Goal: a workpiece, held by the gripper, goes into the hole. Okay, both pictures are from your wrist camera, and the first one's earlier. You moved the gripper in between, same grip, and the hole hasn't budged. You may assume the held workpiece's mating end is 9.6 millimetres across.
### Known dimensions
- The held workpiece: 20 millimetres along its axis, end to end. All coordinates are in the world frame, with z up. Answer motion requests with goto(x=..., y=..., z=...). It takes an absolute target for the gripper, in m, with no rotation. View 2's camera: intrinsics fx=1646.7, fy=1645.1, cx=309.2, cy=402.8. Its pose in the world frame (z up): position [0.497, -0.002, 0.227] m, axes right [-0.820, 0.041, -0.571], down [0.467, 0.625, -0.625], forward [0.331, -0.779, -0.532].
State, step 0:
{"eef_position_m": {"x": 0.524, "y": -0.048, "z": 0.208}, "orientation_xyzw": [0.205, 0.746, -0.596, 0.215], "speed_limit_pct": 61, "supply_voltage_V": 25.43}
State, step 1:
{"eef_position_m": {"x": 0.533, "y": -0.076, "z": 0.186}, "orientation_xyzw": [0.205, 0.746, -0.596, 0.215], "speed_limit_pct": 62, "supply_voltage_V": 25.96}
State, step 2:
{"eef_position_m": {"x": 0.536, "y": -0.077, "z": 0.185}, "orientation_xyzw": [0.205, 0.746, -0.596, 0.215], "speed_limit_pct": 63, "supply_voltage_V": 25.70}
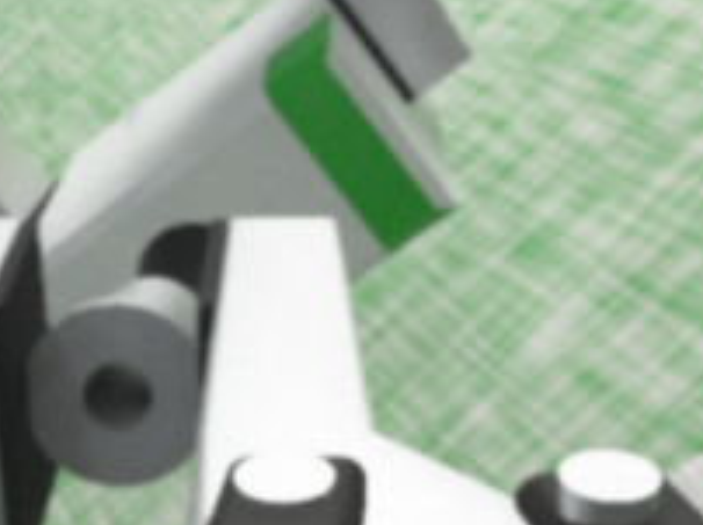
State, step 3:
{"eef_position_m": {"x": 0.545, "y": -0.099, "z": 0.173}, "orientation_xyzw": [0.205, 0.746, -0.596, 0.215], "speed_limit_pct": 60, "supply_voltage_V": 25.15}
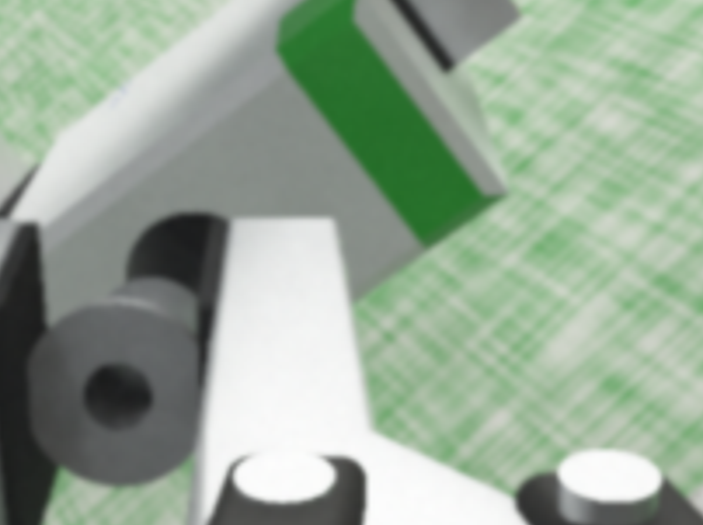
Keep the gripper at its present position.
goto(x=0.545, y=-0.099, z=0.173)
